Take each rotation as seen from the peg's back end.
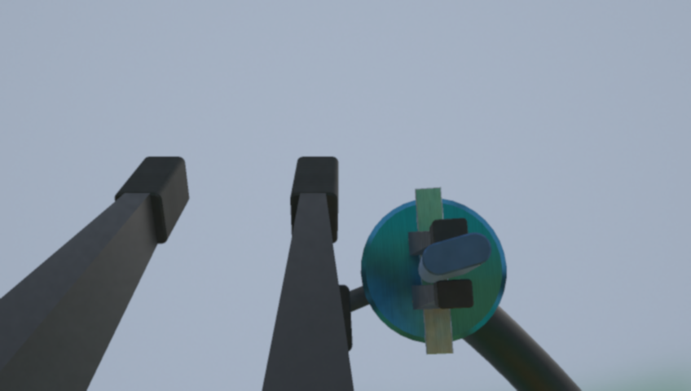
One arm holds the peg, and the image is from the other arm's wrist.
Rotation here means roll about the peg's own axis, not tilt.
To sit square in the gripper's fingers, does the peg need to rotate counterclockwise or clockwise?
Counterclockwise
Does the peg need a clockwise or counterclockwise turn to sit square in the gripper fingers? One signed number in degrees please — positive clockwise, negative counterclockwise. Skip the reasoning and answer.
-13
